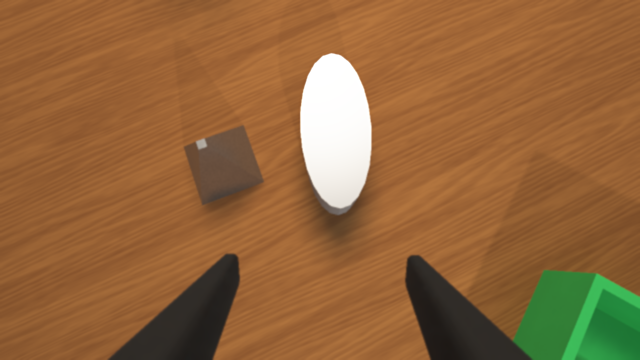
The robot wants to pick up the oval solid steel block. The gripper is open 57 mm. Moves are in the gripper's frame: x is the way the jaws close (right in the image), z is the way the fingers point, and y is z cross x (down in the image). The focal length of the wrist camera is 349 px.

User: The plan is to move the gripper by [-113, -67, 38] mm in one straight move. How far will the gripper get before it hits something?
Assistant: All the way
